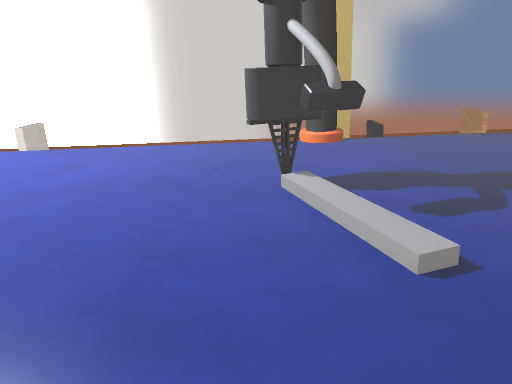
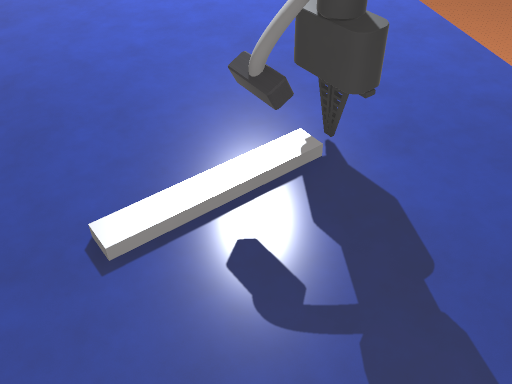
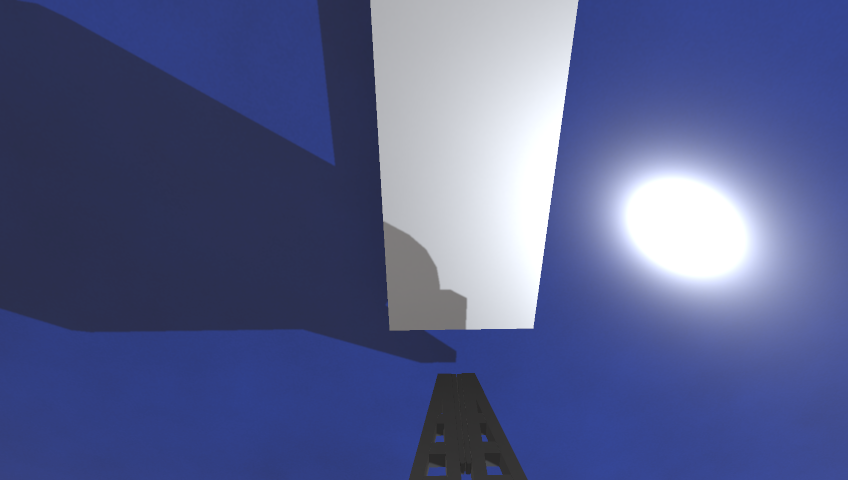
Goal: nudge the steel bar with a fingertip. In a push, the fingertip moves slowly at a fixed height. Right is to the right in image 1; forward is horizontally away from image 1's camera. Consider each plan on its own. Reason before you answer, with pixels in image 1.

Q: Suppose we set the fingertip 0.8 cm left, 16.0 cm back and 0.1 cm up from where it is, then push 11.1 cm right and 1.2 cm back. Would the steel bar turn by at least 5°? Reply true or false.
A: Center of mass: (346, 207)
Path: (289, 216) to (408, 216)
Looking along the push, its line passes 2.3 cm right of the center of mass.
Pushing on the right turns it counterclockwise.
Answer: true

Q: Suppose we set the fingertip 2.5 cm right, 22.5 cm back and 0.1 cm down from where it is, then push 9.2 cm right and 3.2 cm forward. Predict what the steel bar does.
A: Center of mass: (346, 207)
Path: (337, 244) to (433, 225)
Looking along the push, its line passes 6.9 cm right of the center of mass.
Pushing on the right turns it counterclockwise.
Answer: It slides, and turns counterclockwise by about 30° (seen from above).
